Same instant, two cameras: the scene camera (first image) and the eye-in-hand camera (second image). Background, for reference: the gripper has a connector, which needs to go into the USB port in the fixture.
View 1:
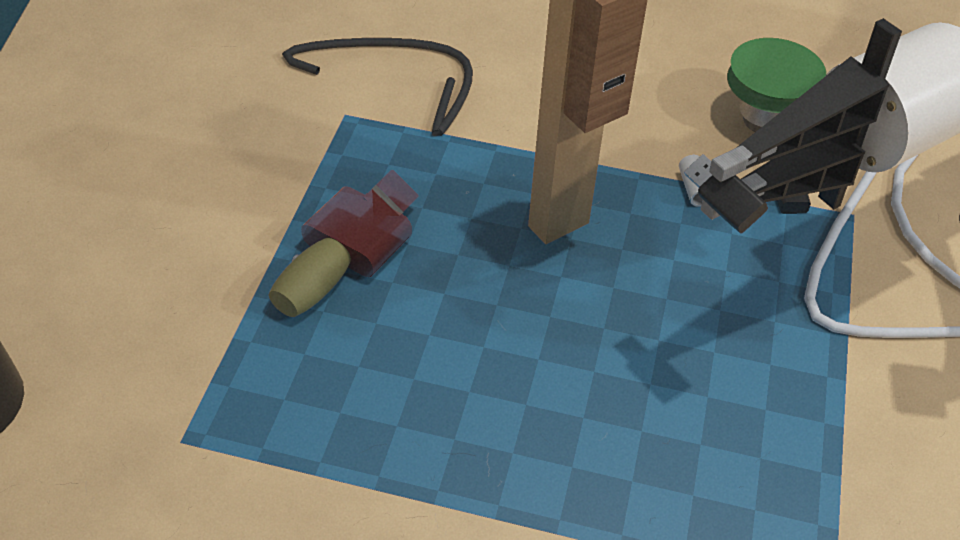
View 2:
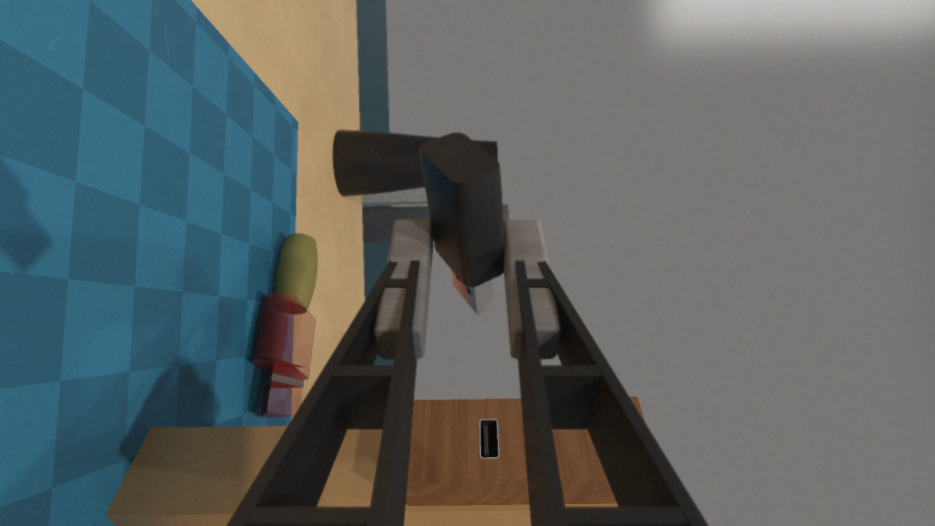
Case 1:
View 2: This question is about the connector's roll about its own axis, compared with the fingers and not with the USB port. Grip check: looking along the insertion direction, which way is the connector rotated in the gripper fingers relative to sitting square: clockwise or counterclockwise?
Counterclockwise

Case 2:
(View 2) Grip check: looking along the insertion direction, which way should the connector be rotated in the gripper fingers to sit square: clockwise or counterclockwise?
Clockwise

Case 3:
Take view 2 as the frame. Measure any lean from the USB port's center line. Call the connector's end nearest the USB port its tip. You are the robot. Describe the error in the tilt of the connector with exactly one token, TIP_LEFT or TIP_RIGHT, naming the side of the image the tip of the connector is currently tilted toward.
TIP_RIGHT

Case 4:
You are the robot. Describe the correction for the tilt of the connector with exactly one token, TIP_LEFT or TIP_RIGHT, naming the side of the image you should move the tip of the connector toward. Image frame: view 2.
TIP_LEFT

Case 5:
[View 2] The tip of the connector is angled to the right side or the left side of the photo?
It is angled to the right side.

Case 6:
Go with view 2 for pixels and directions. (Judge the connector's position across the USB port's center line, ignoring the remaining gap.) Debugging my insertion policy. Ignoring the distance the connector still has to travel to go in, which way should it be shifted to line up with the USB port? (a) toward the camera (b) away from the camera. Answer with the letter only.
a

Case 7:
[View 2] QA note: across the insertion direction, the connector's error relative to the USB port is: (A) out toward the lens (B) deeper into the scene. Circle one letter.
B

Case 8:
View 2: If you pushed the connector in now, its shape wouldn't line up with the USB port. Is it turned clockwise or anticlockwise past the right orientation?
It's turned anticlockwise past it.

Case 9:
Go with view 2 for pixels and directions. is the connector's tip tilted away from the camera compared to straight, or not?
yes

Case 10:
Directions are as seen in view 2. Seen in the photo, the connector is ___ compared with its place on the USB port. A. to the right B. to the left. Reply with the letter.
B

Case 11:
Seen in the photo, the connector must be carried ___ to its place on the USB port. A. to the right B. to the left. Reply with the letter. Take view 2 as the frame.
A

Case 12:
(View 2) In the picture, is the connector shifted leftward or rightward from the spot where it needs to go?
It's shifted leftward.
